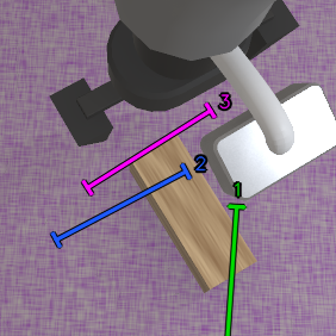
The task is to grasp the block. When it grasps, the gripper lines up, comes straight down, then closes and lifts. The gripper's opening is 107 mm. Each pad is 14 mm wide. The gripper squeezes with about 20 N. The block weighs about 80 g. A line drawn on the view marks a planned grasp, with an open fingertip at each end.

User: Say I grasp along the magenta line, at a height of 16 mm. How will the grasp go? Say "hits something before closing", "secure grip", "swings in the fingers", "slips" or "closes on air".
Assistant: secure grip
